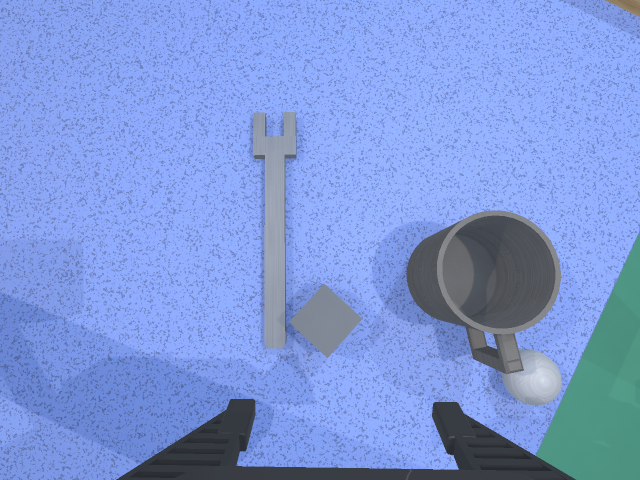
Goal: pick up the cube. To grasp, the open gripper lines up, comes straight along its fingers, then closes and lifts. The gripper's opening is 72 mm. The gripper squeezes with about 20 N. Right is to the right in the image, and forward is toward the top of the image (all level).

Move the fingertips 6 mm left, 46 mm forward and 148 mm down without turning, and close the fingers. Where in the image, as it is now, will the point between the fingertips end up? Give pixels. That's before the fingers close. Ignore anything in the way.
[324, 292]

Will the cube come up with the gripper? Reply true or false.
false
